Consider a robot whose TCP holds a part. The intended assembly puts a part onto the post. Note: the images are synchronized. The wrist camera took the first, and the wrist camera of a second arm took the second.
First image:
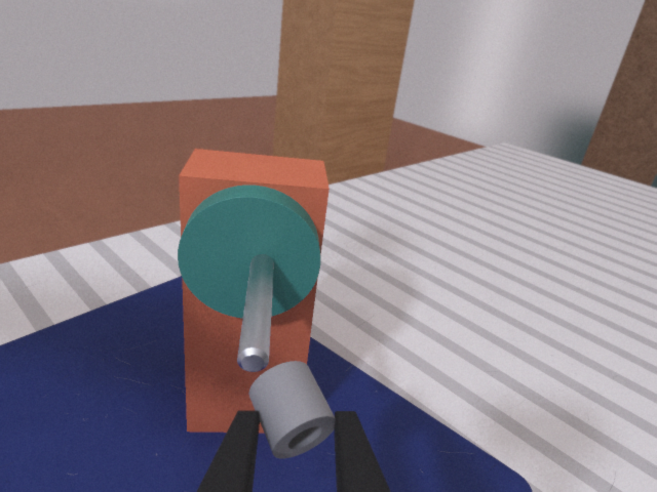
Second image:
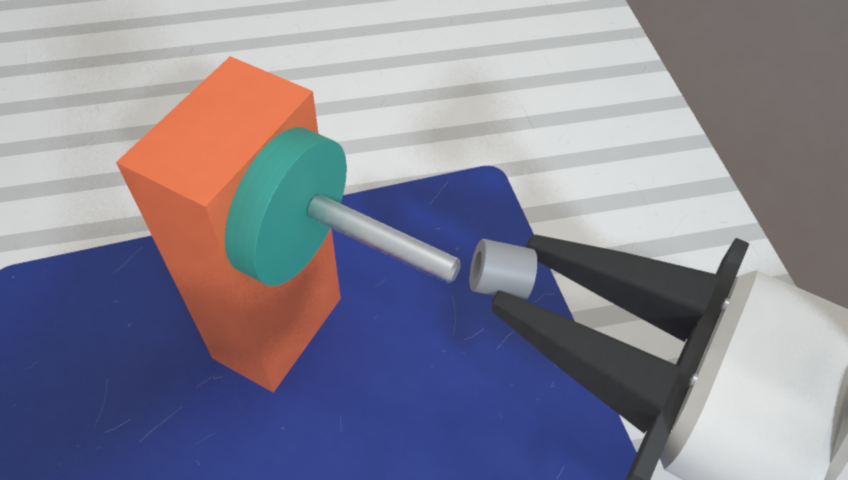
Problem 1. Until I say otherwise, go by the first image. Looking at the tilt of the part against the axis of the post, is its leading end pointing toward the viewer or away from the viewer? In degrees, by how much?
14° toward
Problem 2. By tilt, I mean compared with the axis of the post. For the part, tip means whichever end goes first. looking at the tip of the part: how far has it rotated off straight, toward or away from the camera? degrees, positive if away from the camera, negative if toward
-14°
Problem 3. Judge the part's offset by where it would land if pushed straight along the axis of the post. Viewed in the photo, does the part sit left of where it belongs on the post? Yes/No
No
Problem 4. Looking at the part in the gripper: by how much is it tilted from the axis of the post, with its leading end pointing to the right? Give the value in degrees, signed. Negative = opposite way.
-24
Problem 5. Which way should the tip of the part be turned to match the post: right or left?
Right
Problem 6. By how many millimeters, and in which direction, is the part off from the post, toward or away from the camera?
3 mm away from the camera
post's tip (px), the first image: (252, 363)
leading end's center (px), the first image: (279, 381)
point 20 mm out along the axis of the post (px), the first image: (248, 408)
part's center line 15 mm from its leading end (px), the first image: (296, 419)
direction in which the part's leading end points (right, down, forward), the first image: [-0.45, -0.64, 0.62]
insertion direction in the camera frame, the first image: [-0.09, -0.48, 0.87]
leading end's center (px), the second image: (477, 265)
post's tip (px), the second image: (456, 272)
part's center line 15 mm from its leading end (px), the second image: (511, 271)
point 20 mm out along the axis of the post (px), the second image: (501, 294)
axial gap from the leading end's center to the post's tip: 5 mm
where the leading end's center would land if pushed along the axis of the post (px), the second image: (466, 259)
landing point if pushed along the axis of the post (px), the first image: (279, 370)
